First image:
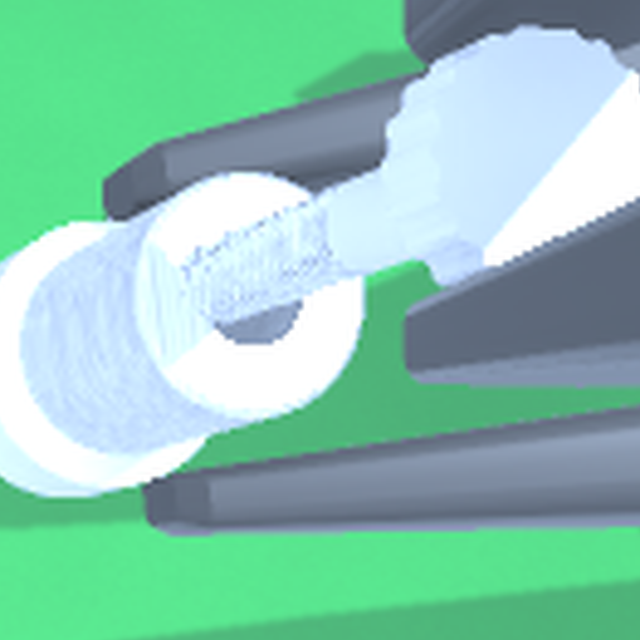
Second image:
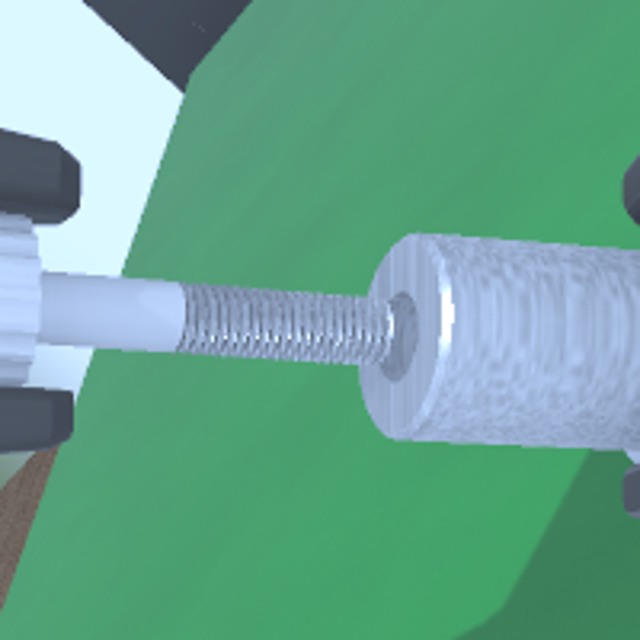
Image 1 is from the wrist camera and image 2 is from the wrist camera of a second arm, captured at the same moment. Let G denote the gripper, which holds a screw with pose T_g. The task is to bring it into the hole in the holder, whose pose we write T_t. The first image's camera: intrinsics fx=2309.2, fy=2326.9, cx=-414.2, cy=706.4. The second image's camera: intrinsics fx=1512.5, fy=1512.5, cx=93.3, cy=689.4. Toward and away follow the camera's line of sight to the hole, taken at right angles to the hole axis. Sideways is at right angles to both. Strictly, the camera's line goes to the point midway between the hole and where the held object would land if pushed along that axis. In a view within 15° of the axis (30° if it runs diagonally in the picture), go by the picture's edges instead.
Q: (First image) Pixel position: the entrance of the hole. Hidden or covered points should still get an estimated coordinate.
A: [253, 293]

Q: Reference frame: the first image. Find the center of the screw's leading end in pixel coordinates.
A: [216, 282]

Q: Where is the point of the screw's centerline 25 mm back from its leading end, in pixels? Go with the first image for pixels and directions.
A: [545, 155]

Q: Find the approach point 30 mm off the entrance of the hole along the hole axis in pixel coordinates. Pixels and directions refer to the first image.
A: [633, 136]

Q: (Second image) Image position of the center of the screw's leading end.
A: [379, 332]

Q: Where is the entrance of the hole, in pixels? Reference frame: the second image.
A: [397, 337]

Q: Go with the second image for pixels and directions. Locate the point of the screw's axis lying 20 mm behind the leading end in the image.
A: [51, 308]

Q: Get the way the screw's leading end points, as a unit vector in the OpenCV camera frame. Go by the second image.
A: [0.95, -0.01, 0.31]

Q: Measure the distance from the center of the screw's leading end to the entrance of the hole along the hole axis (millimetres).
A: 0.3 mm

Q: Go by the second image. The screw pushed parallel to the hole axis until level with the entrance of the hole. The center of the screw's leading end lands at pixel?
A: [383, 332]

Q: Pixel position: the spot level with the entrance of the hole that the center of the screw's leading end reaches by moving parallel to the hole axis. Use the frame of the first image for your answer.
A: [213, 283]

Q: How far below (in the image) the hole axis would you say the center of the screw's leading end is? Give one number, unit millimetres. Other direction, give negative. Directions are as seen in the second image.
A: -0.2

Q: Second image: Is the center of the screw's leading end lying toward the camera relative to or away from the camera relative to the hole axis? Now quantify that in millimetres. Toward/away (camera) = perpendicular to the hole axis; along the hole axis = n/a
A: Away, 2.0 mm

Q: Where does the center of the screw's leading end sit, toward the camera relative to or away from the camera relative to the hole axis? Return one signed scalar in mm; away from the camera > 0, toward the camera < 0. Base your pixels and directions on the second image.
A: 2.0

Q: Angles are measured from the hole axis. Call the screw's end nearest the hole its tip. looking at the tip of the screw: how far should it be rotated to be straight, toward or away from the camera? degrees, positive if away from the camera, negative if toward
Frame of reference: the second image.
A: -3.7°

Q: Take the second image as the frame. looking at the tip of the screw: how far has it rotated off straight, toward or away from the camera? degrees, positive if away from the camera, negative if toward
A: +3.7°
